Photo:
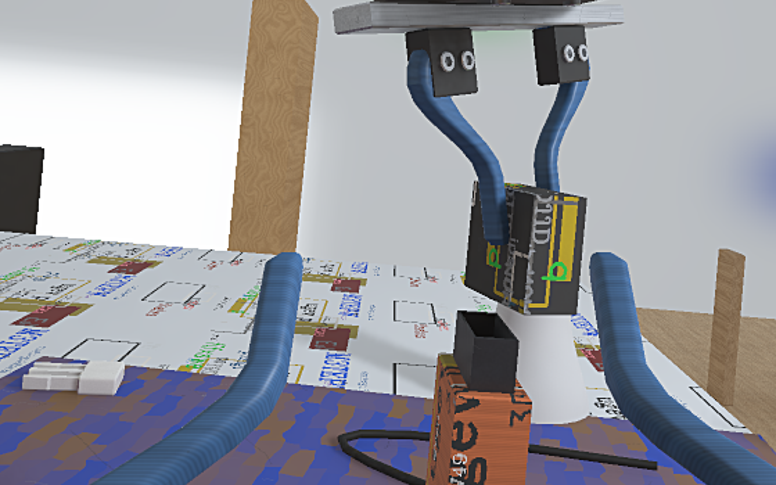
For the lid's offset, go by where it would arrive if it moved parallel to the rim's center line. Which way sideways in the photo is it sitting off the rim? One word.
right

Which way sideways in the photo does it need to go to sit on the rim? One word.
left

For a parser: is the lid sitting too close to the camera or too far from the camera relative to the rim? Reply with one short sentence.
It is too far from the camera.
